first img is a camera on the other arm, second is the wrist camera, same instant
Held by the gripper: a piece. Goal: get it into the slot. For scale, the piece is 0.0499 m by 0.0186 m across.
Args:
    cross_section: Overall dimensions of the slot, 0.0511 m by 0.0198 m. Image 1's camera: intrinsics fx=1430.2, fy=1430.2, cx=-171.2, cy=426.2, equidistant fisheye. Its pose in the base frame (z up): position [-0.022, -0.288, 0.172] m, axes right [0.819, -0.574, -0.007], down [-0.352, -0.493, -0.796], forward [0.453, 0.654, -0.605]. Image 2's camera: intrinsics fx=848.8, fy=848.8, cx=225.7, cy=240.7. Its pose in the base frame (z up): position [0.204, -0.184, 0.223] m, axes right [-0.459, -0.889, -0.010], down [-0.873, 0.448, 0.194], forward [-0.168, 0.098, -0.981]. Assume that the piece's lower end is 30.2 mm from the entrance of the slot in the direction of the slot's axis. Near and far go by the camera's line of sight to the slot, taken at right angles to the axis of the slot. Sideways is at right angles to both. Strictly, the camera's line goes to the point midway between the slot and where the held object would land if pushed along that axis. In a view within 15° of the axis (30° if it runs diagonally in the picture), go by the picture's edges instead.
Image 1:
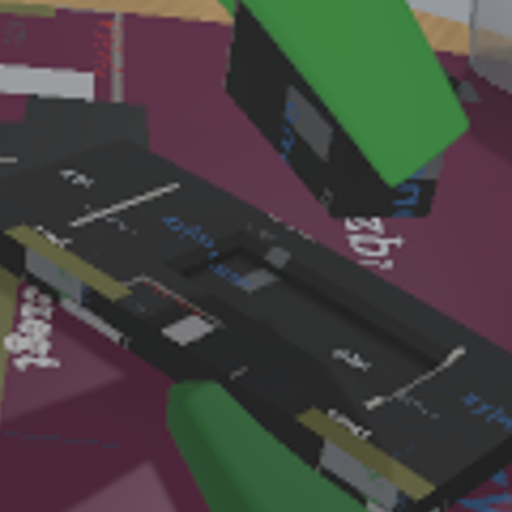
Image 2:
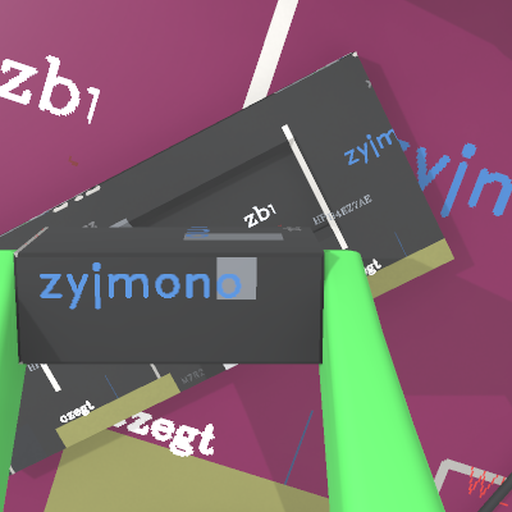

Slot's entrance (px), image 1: (308, 308)
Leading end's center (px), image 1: (320, 150)
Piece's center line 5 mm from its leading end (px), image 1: (324, 125)
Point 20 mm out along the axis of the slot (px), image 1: (327, 214)
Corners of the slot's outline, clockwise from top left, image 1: (175, 264), (242, 236), (446, 356), (384, 392)
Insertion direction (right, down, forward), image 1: [0.01, 0.80, 0.61]
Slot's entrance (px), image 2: (210, 239)
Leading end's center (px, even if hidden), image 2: (178, 274)
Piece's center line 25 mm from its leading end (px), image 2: (169, 309)
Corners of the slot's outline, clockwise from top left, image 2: (90, 251), (291, 148), (331, 226), (131, 326)
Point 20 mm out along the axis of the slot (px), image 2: (207, 257)
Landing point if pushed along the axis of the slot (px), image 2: (187, 243)
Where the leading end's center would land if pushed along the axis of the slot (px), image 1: (293, 294)
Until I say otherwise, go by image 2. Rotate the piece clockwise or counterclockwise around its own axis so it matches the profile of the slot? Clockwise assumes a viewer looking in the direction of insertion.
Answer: Counterclockwise
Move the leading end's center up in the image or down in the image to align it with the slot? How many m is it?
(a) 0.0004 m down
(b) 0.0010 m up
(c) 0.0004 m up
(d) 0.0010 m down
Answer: b
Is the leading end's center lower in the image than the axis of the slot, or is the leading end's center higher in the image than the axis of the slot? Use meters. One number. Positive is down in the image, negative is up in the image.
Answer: 0.0010
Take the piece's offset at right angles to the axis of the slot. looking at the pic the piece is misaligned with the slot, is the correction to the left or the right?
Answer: to the right
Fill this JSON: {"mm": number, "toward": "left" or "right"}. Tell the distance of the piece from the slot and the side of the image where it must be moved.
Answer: {"mm": 5.2, "toward": "right"}
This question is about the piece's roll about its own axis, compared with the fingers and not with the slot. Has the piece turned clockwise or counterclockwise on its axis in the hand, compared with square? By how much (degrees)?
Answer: 0.0 degrees
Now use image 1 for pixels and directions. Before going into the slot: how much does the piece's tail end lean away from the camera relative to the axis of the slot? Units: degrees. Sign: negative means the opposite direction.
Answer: -0.3
